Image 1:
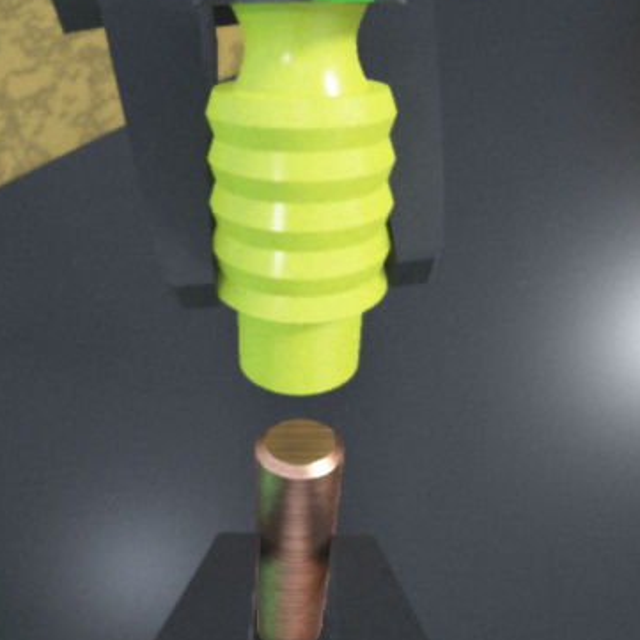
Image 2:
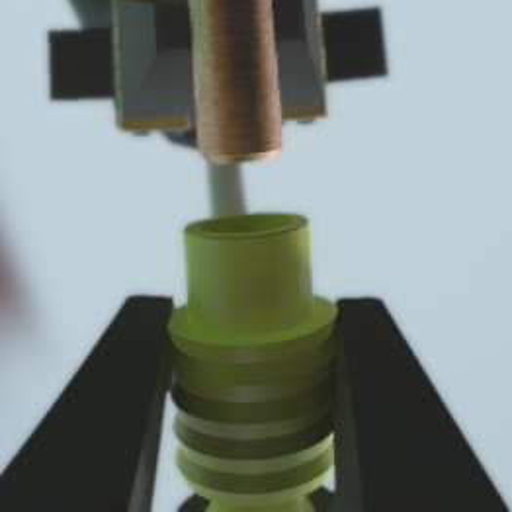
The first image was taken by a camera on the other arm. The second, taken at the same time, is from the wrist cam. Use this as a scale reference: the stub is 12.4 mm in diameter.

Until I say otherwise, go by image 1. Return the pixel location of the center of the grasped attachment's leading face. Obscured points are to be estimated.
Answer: (298, 360)

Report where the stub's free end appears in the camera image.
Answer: (300, 441)

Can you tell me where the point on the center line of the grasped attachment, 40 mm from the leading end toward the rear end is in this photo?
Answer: (300, 78)

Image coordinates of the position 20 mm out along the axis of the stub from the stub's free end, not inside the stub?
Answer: (304, 319)

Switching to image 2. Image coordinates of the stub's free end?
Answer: (241, 159)

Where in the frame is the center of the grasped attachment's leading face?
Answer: (245, 223)

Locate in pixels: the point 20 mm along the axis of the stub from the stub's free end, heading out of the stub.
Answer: (248, 288)

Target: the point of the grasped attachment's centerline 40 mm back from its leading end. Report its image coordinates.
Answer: (257, 471)

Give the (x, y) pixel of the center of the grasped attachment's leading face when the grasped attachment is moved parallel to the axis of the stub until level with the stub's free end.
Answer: (242, 165)

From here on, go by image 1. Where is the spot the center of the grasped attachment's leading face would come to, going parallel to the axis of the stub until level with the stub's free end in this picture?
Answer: (297, 403)

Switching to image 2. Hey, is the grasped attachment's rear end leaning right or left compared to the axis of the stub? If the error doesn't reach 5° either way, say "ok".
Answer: ok

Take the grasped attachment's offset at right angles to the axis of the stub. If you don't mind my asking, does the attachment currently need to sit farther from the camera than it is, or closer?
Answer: farther

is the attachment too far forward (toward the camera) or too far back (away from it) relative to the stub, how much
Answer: too far forward, 9 mm
